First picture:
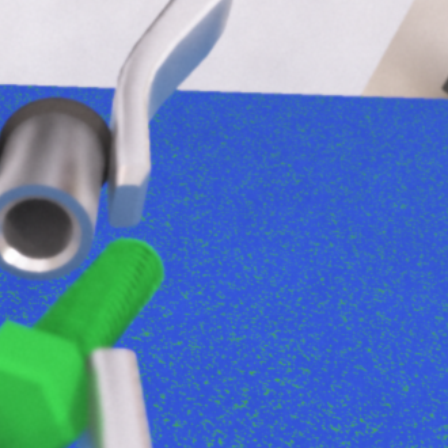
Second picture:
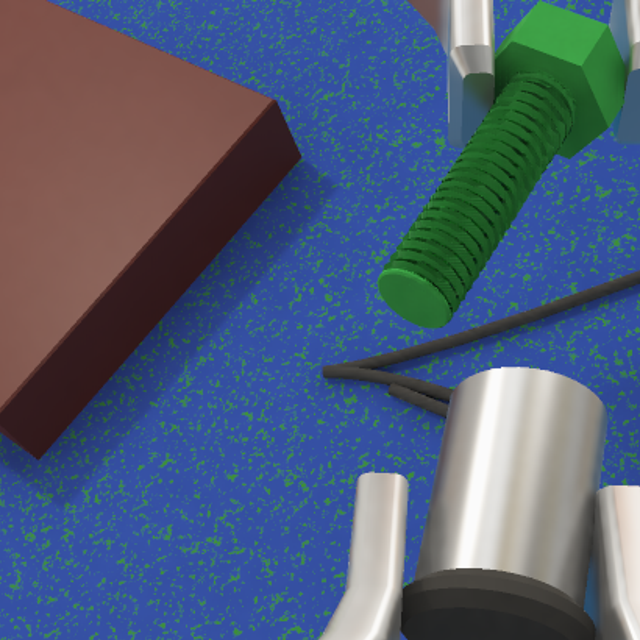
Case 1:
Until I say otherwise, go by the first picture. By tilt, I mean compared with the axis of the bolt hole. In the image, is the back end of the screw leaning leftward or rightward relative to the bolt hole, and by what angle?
Leftward, 19°
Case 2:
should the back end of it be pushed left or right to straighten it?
right
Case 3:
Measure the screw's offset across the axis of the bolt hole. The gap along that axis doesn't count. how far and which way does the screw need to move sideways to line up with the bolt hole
15.1 mm left
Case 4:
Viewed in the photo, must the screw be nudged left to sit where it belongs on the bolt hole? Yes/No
Yes
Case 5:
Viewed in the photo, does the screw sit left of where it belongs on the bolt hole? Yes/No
No
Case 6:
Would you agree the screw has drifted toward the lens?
Yes
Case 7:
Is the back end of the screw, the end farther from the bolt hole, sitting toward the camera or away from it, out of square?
Toward the camera
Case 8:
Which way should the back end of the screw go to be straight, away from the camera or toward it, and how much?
Away from the camera, 4 degrees.
